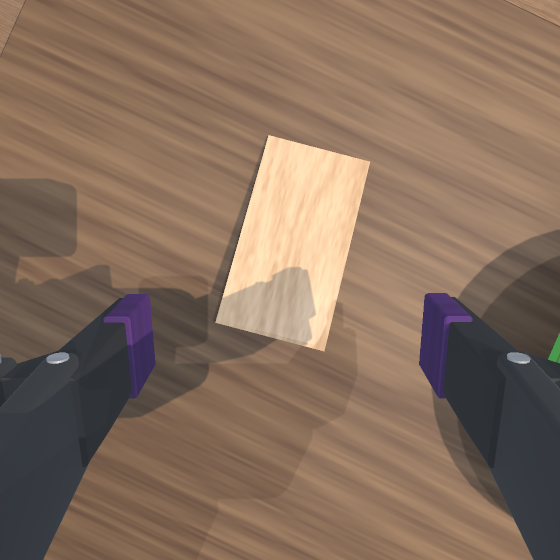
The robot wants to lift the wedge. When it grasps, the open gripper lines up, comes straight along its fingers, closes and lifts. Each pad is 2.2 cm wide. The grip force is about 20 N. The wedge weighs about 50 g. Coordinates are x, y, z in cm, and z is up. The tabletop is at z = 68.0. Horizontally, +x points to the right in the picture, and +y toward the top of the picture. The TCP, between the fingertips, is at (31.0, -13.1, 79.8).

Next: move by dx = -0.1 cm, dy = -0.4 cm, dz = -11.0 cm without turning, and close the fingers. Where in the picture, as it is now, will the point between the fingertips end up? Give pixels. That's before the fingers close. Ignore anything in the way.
(285, 311)

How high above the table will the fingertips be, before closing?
0.9 cm

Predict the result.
It's held firmly, and lifts cleanly.
